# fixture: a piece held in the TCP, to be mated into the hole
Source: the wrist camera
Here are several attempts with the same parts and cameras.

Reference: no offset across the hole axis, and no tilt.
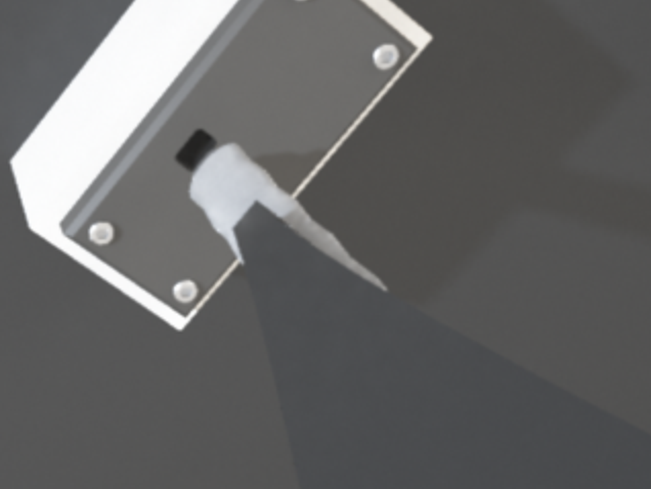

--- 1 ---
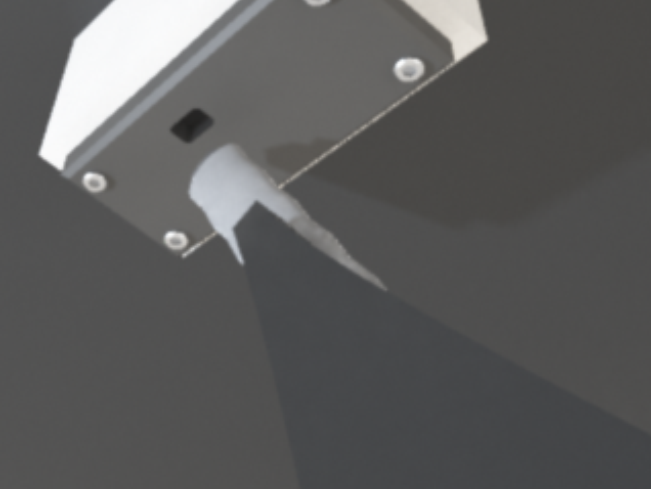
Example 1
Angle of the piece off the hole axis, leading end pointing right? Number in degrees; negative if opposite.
-17
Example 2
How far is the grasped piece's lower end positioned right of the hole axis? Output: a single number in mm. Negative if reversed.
3.7
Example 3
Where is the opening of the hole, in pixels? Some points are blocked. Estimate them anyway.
[192, 125]

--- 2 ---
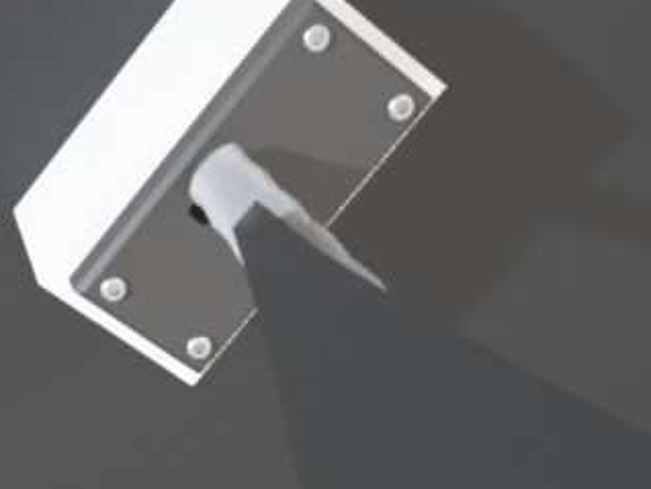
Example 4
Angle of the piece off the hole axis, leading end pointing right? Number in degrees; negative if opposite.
1
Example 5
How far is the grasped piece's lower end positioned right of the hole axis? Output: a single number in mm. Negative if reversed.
-1.1
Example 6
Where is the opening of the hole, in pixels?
[209, 203]

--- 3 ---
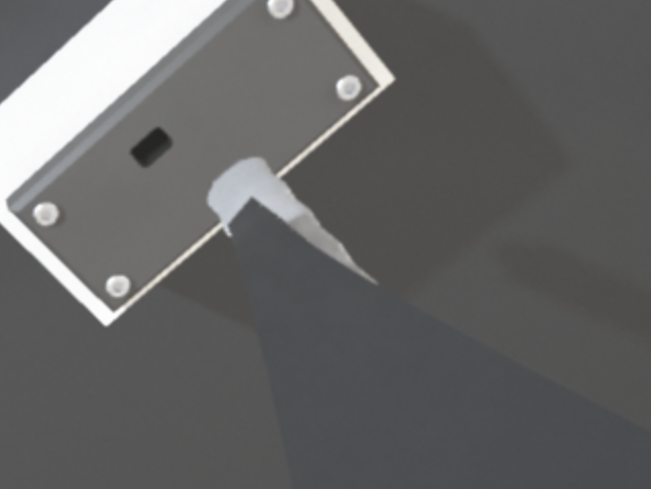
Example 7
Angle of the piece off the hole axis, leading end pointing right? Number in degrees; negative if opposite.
5
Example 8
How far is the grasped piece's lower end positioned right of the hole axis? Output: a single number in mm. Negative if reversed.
13.1
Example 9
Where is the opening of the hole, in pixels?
[151, 147]
